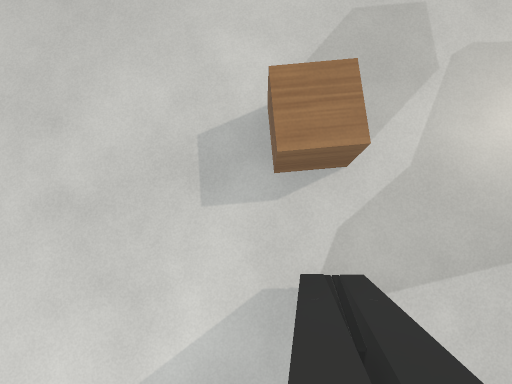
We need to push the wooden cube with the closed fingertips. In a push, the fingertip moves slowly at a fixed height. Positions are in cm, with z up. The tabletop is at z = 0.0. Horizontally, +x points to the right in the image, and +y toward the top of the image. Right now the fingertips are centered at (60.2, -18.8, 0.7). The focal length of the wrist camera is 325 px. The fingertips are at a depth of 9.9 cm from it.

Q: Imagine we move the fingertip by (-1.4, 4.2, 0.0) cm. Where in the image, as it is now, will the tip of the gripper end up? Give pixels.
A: (281, 159)

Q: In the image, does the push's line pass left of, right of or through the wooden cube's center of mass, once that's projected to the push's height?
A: Left of it

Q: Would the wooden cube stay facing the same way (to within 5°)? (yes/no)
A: no
